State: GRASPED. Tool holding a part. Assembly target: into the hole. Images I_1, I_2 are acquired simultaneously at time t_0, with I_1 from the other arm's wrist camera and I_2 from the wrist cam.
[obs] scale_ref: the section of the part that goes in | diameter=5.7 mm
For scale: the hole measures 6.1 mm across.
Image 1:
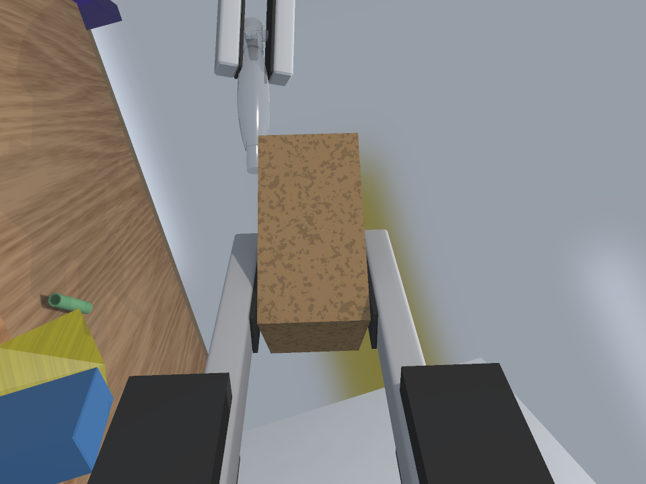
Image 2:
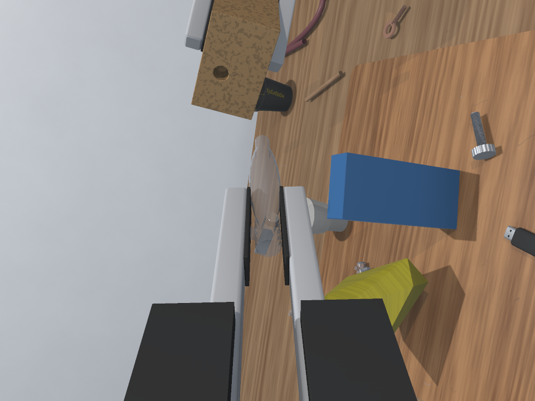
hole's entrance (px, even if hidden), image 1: [323, 174]
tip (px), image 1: [255, 170]
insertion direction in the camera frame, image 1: [0.04, 0.93, -0.36]
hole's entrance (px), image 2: [220, 73]
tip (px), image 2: [262, 140]
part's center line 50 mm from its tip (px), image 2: [267, 225]
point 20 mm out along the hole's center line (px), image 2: [217, 98]
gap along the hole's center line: 11.7 mm
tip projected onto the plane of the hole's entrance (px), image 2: [262, 125]
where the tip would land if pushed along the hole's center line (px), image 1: [255, 202]

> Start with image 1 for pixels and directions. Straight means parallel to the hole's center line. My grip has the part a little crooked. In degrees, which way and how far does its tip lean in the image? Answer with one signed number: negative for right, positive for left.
-2°

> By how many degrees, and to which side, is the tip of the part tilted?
2° to the right

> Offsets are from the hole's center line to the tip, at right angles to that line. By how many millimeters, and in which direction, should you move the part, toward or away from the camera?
19.0 mm toward the camera

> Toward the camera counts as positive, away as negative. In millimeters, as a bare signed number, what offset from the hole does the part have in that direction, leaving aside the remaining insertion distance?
-19.0

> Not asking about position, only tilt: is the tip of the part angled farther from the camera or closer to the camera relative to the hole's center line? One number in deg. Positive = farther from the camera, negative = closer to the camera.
1

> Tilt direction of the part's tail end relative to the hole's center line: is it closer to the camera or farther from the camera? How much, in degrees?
closer, 1°

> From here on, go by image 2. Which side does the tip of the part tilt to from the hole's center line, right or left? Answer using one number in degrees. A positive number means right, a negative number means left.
-2

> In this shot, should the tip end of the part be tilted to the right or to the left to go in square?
It should be tilted to the right.

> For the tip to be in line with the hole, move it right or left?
left
